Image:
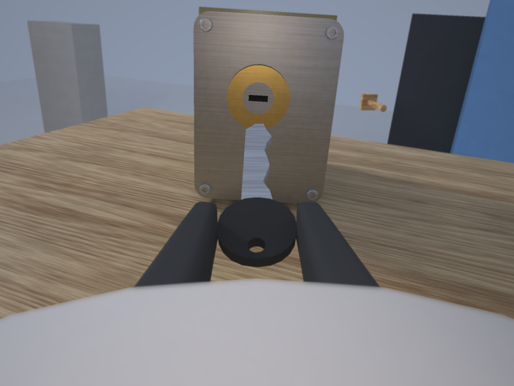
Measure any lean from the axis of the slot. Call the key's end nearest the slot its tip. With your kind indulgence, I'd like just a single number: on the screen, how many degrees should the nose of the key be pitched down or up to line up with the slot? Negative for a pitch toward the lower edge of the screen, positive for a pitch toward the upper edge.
-22°
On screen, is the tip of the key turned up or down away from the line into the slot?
up
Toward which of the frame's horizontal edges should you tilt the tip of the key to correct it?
Toward the bottom edge
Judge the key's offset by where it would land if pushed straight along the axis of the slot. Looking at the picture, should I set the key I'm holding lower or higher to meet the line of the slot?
lower
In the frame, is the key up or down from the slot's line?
It's up from the line in the frame.
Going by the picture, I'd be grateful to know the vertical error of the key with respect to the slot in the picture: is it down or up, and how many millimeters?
Up, 2.3 mm
